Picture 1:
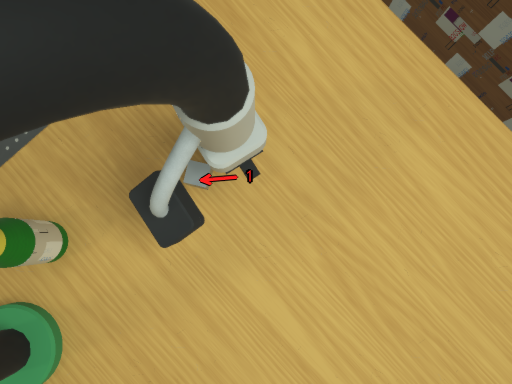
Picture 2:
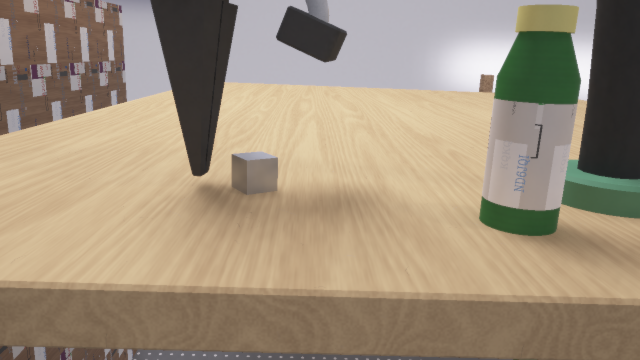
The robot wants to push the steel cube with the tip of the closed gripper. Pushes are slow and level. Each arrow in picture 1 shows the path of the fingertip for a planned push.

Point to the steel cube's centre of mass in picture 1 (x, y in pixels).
[198, 175]
